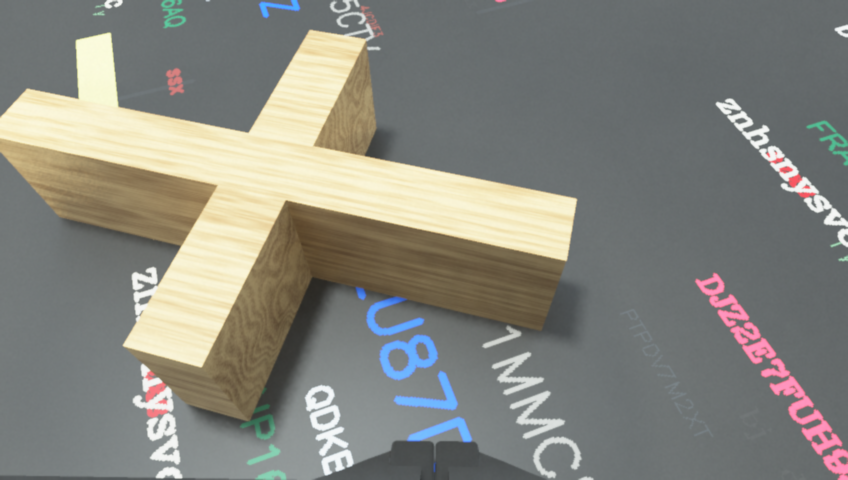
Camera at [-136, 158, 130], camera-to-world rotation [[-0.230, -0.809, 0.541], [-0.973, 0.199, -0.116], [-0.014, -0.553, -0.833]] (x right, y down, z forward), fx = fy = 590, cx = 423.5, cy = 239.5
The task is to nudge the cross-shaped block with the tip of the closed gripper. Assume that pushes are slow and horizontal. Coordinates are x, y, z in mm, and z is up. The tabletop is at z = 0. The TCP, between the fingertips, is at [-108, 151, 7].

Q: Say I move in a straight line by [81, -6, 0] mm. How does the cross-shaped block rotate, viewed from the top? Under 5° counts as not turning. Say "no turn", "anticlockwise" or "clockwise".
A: anticlockwise

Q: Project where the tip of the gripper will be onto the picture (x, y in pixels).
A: [384, 157]
